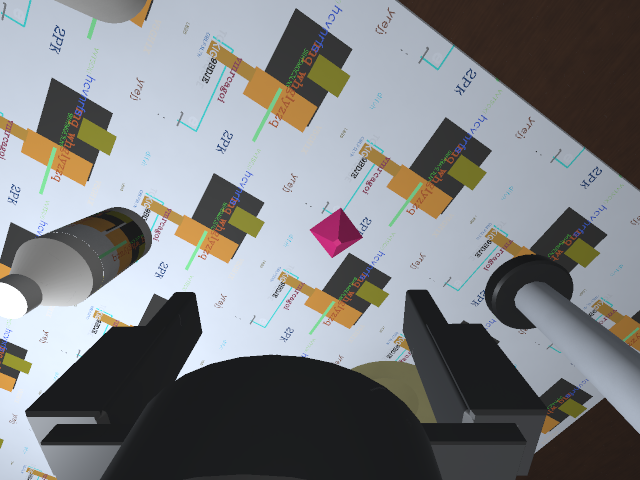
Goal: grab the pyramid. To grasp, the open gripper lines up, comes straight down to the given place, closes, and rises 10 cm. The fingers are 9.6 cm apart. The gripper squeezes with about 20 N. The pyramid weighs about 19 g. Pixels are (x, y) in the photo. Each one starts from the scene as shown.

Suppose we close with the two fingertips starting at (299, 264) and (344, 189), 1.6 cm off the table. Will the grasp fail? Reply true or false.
true

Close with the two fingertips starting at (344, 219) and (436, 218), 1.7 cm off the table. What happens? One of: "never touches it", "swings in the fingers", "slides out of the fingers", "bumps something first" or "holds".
bumps something first
